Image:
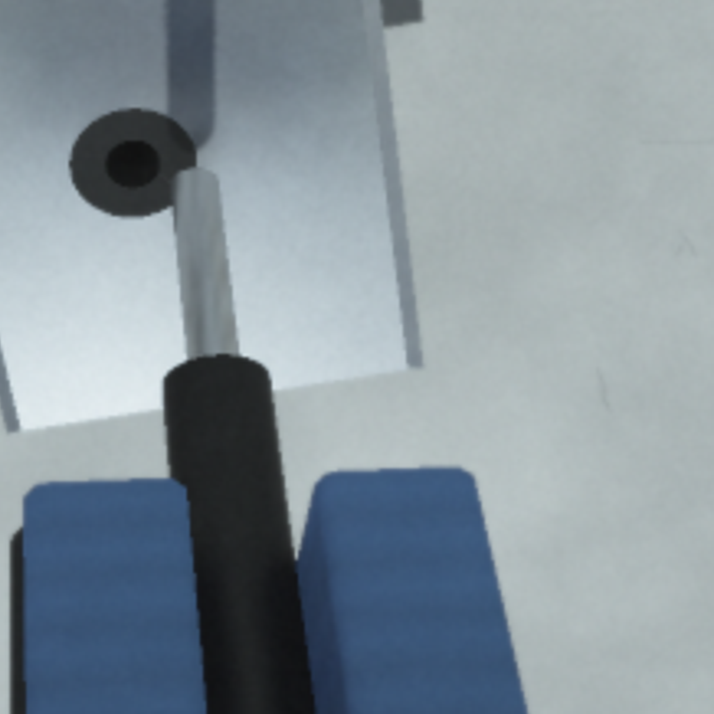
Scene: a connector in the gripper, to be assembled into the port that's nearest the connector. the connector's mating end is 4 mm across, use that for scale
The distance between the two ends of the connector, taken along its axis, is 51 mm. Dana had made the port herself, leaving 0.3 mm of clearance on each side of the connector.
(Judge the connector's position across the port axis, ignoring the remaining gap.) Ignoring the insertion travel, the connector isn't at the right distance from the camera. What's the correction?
Bring it closer to the camera.
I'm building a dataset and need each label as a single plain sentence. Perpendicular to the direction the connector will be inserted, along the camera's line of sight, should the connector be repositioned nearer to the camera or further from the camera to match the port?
It should be repositioned nearer to the camera.
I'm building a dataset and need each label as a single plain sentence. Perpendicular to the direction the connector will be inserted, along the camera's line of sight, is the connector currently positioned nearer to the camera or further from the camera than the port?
It is positioned further from the camera.
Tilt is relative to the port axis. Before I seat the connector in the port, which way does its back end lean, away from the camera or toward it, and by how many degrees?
Away from the camera, by 21 degrees.
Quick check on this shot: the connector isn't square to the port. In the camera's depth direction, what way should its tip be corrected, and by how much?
Away from the camera, 21°
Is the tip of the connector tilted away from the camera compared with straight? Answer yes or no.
no
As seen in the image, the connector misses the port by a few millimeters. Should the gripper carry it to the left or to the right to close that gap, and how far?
To the left, 4.8 mm
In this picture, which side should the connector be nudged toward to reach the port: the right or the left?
It should be nudged toward the left.
